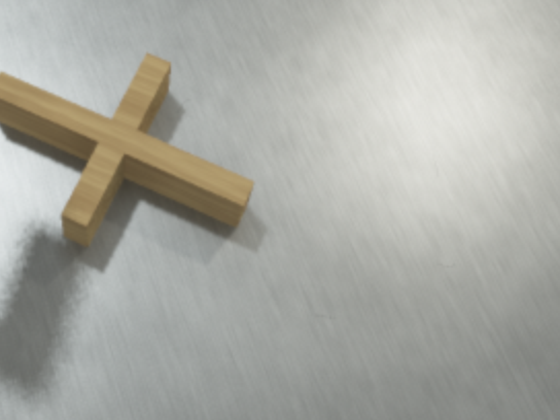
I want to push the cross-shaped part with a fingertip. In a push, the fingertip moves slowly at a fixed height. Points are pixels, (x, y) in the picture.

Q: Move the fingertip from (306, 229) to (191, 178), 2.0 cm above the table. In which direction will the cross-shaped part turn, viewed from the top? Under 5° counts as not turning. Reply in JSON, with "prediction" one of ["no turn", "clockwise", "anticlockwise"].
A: {"prediction": "no turn"}

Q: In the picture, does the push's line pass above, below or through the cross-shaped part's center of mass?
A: Through it

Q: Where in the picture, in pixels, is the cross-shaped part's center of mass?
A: (117, 148)

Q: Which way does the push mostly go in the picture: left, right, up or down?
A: left
